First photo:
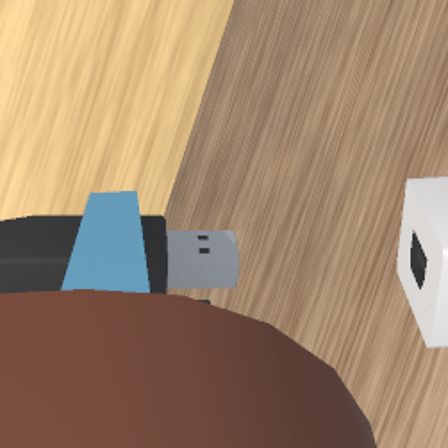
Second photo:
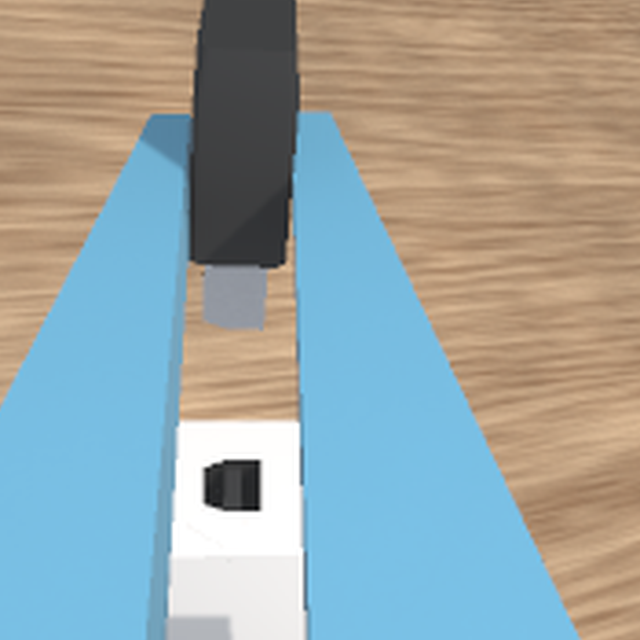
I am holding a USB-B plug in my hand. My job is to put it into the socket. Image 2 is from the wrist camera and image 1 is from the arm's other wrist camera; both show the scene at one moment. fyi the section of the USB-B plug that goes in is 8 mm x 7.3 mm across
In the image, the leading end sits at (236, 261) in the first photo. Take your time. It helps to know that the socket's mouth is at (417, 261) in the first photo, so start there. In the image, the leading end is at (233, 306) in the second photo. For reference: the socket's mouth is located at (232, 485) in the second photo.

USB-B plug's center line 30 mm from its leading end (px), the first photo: (60, 261)
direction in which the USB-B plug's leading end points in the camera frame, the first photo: [1.00, 0.00, 0.01]
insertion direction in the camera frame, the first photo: [1.00, -0.06, -0.03]
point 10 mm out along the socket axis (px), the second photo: (230, 433)
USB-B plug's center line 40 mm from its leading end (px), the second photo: (249, 24)
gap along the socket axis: 30.4 mm
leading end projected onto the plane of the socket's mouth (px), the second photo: (239, 474)
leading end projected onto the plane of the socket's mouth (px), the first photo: (415, 251)
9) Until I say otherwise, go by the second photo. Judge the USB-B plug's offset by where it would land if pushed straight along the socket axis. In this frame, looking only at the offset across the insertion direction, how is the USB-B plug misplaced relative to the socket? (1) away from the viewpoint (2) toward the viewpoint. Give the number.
1
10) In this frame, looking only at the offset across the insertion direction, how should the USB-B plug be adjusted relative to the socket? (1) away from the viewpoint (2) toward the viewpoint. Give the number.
2
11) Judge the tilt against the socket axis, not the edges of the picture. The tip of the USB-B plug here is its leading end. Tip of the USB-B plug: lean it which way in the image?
Right
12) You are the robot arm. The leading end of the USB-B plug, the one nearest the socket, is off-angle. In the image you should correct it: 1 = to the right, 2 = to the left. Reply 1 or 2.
1
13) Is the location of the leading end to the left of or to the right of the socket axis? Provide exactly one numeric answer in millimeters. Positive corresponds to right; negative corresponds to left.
1.0
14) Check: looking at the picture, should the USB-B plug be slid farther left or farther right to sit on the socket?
Farther left
